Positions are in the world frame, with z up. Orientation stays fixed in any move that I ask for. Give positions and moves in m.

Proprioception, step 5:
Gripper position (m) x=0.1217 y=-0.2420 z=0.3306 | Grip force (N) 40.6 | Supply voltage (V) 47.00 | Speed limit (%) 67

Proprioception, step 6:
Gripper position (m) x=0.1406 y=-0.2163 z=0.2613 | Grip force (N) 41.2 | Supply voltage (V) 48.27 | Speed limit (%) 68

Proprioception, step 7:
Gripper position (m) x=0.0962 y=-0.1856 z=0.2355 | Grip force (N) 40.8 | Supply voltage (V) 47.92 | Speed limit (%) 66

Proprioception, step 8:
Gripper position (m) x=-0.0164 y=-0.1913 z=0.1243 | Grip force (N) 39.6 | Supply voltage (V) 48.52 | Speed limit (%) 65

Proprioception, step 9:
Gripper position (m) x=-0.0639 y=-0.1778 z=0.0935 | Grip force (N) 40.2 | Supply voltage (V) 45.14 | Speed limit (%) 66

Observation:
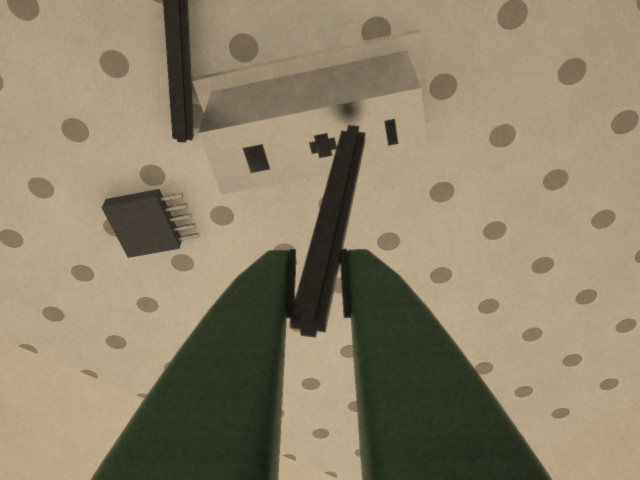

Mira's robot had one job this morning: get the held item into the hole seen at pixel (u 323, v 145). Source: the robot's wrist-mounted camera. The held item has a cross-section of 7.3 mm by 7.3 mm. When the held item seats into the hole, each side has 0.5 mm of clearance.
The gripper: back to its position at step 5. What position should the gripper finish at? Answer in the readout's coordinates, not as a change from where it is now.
x=0.1217 y=-0.2420 z=0.3306
